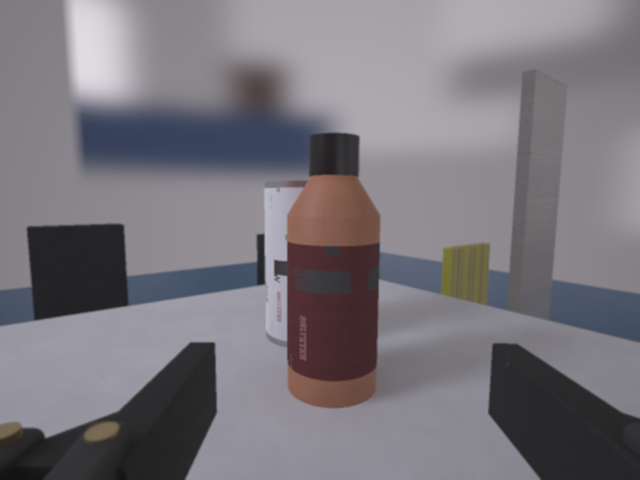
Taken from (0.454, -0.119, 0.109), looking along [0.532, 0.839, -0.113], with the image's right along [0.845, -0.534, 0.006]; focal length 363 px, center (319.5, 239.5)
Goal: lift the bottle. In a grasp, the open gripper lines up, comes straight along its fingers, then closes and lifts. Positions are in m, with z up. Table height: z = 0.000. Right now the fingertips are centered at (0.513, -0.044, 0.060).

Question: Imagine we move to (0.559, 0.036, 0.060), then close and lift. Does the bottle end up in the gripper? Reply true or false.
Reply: false
